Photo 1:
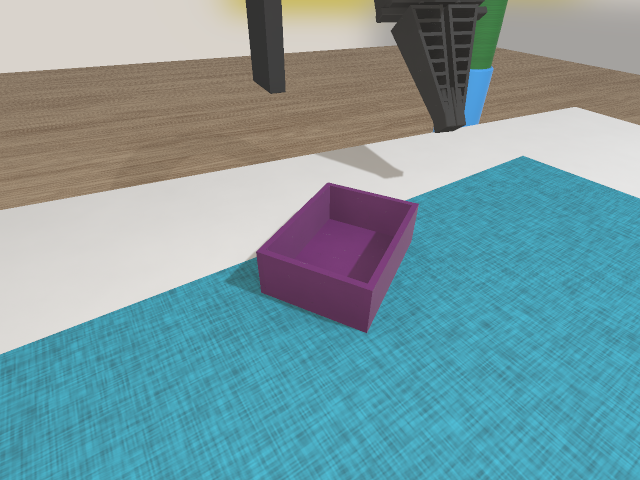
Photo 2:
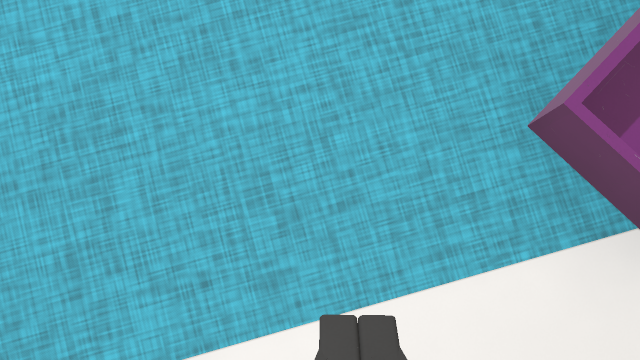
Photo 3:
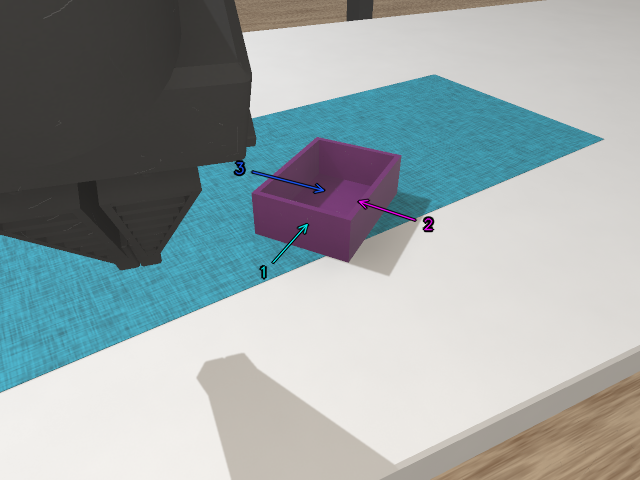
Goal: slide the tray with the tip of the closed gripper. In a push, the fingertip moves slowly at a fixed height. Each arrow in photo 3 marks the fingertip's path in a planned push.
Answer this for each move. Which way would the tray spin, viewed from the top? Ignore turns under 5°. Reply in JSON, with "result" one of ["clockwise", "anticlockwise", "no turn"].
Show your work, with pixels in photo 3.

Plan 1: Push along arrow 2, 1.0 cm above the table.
Center of mass: (330, 198)
Path: (415, 220) to (359, 201)
Looking along the push, its line passes 1.0 cm right of the center of mass.
Pushing on the right turns it counterclockwise.
Answer: {"result": "anticlockwise"}
